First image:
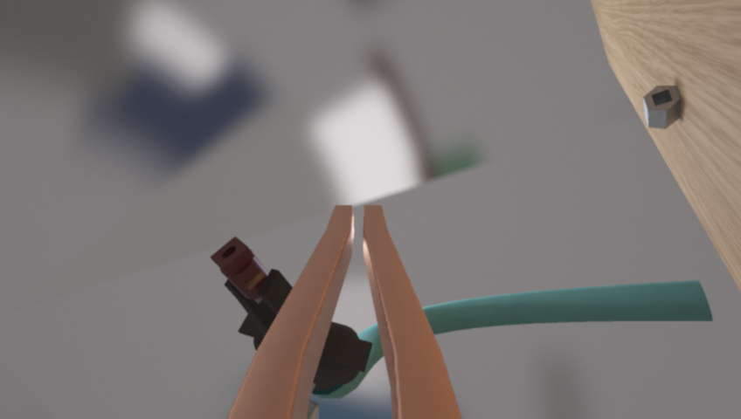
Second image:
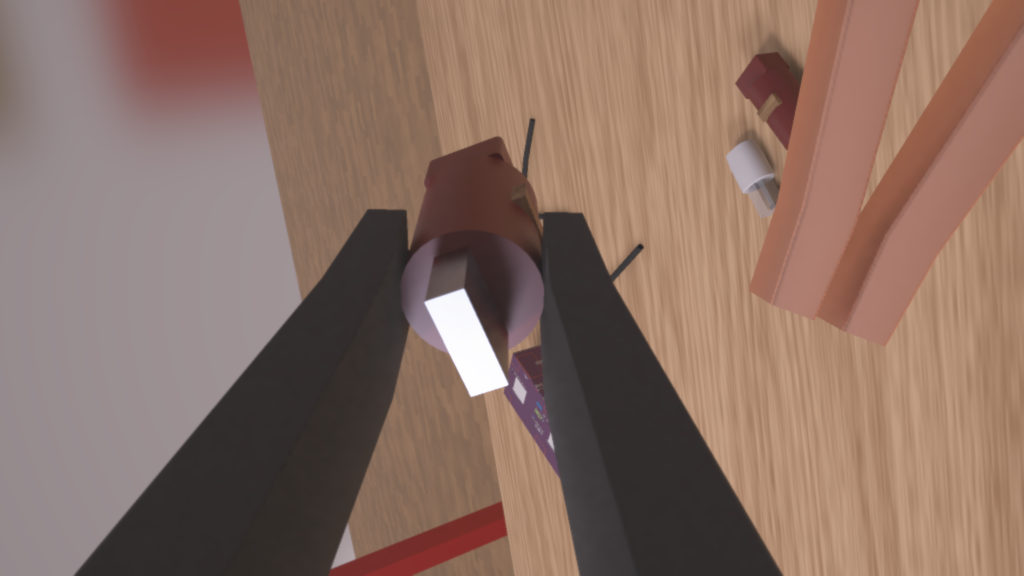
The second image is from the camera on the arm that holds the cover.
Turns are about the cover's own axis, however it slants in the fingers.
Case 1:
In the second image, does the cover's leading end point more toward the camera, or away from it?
Away

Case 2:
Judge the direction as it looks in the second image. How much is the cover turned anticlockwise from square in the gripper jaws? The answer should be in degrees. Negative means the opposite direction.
22

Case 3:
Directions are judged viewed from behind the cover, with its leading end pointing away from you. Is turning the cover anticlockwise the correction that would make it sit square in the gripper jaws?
No

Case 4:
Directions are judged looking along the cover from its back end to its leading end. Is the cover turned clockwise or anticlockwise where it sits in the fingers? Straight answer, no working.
Anticlockwise

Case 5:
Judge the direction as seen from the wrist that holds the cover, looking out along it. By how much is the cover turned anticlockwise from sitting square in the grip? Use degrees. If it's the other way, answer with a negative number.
22
